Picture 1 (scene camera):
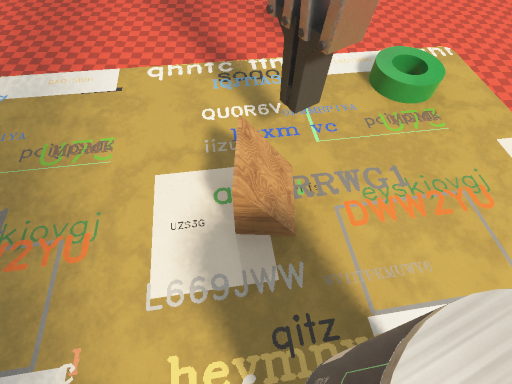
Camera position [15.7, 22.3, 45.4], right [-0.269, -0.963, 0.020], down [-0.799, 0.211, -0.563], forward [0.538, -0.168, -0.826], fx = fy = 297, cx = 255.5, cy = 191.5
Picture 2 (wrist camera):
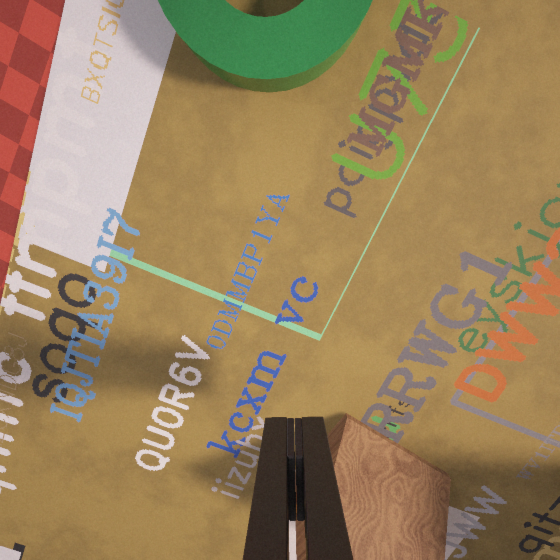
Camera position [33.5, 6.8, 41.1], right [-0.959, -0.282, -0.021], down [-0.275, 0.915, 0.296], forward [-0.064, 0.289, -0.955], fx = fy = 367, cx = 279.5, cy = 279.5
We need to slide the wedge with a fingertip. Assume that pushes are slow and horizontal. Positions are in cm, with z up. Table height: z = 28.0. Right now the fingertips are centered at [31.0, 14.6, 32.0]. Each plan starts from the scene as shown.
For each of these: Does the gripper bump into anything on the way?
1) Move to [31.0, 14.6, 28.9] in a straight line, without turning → No
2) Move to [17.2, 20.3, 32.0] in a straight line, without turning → Yes
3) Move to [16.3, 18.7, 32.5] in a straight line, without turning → Yes
